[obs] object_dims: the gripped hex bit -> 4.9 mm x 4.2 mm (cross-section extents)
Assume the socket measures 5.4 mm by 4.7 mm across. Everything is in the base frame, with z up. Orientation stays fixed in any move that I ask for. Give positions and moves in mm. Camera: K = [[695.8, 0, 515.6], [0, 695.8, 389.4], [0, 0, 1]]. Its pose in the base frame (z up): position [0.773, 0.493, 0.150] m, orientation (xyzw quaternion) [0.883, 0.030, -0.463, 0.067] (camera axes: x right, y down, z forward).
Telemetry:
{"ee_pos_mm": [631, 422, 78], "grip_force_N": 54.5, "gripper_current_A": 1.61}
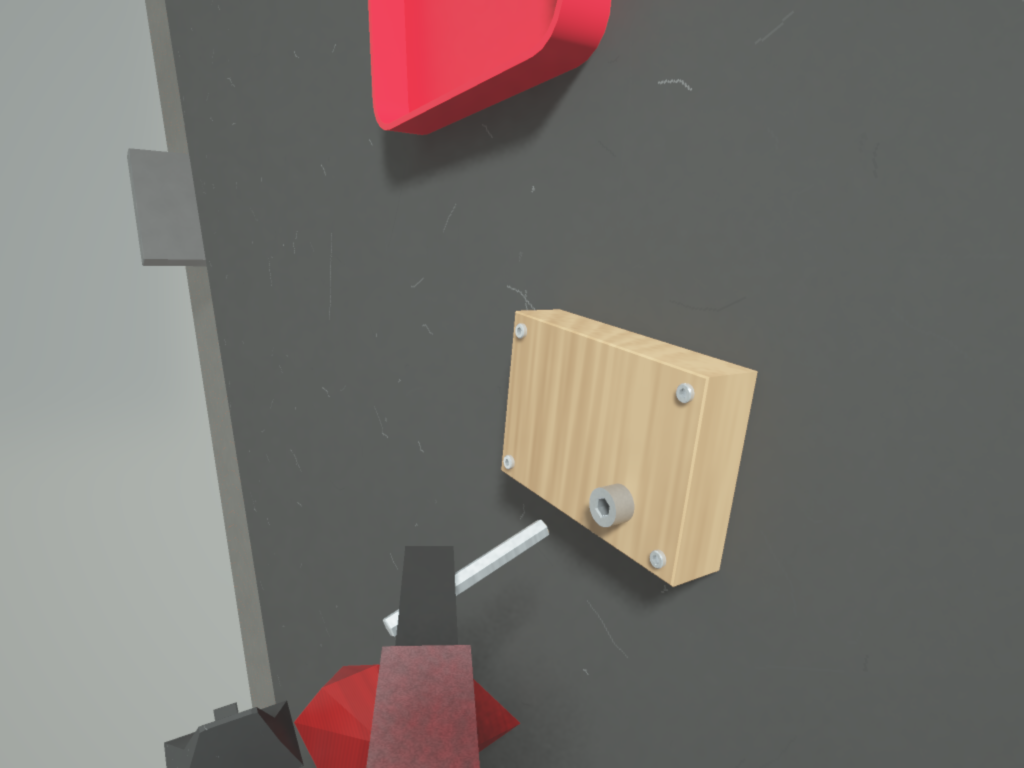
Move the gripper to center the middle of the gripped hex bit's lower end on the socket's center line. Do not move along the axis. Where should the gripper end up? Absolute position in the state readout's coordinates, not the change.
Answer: [627, 422, 78]
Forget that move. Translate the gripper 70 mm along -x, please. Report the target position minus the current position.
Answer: [-70, 0, 0]
